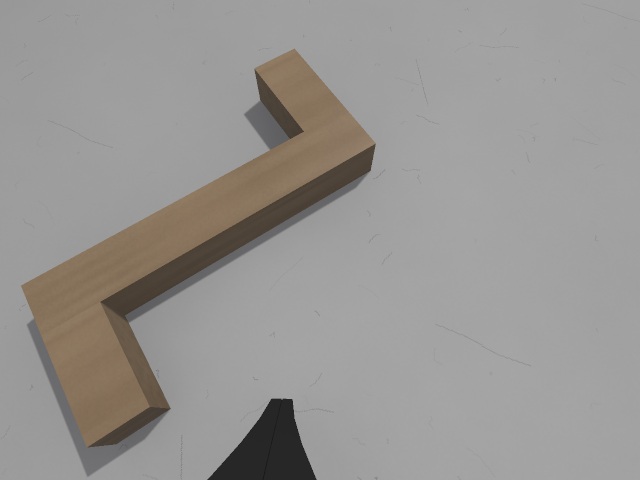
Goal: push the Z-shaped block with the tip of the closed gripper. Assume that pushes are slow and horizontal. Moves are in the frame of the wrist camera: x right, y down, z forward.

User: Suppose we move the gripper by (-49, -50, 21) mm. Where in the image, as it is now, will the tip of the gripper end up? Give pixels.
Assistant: (125, 230)

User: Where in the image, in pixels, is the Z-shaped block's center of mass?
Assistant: (216, 221)

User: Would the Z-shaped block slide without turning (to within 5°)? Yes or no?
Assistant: No
